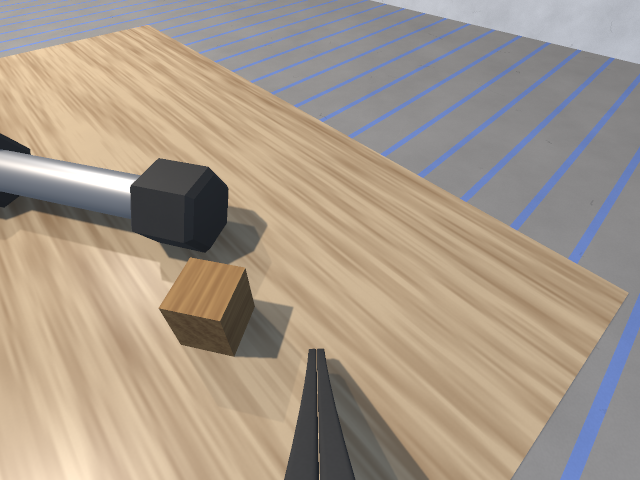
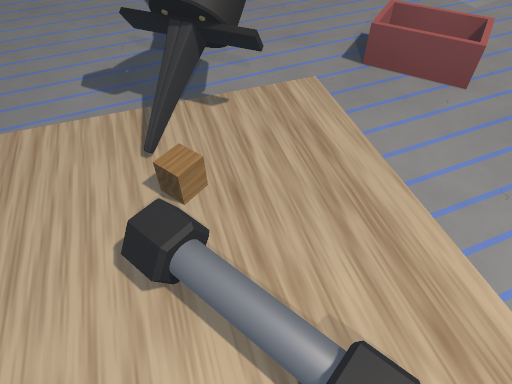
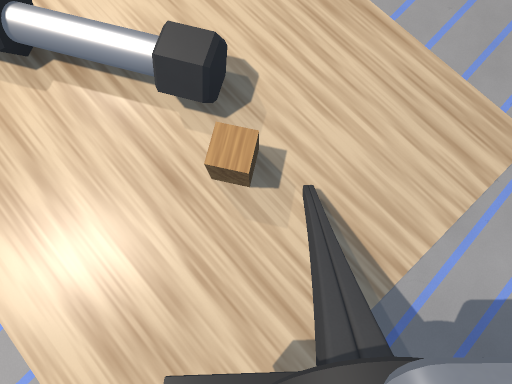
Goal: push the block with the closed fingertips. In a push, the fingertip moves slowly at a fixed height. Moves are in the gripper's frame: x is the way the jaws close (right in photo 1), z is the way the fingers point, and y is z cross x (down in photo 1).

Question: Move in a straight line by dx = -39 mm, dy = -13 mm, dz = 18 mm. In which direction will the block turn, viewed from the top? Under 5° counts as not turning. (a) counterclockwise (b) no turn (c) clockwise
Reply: a

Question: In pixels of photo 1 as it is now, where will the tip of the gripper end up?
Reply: [227, 310]

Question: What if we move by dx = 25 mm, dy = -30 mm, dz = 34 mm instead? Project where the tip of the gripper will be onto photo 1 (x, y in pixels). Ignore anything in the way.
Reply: [366, 260]

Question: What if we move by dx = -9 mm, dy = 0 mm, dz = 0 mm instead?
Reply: [293, 355]

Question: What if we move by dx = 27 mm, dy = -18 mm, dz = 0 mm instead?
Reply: [384, 311]
